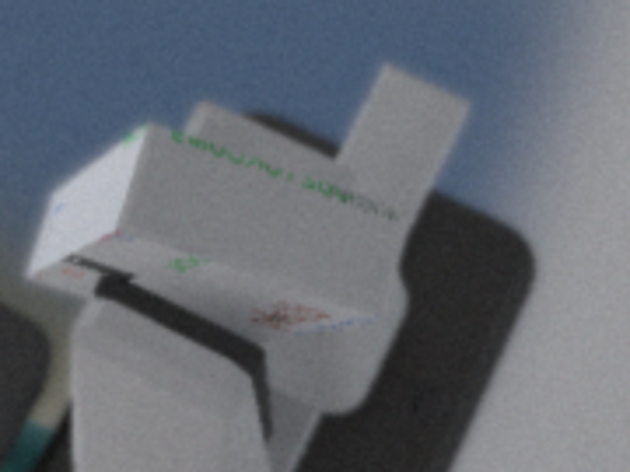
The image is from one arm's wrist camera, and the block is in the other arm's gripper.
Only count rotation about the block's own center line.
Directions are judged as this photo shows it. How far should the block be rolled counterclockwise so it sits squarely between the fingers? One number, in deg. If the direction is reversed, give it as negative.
-12
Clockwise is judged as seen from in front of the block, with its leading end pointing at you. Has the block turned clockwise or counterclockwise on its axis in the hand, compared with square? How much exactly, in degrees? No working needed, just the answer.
Counterclockwise, 12°
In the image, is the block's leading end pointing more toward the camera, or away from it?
Toward
